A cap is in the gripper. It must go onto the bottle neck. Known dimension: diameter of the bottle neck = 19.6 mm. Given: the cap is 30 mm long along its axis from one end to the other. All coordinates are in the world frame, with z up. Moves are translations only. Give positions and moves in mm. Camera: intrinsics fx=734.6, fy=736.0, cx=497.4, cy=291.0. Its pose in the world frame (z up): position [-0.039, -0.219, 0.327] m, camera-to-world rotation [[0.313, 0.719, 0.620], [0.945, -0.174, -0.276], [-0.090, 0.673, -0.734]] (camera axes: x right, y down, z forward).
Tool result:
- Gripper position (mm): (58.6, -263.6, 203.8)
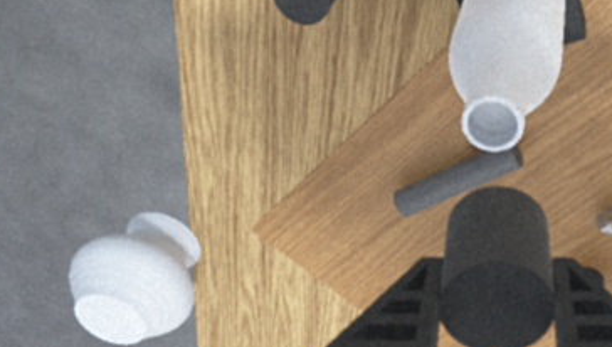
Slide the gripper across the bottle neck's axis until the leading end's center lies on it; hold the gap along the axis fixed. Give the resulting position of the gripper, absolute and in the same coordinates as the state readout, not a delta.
(66.4, -274.3, 203.8)
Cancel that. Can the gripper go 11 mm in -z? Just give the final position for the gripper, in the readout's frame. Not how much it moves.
(58.6, -263.6, 192.8)
